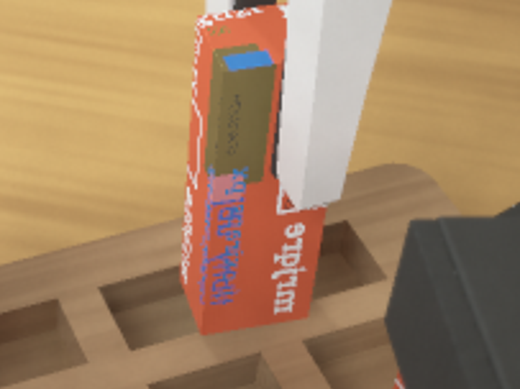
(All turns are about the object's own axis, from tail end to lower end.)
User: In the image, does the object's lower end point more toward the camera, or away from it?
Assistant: Away

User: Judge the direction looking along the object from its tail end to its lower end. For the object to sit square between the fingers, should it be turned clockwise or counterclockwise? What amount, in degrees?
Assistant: 6 degrees counterclockwise

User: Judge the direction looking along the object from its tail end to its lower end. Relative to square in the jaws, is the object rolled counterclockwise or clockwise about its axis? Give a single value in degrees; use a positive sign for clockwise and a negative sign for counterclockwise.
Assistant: 6

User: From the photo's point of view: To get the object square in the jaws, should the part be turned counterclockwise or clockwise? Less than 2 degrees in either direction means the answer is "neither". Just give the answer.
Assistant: Counterclockwise
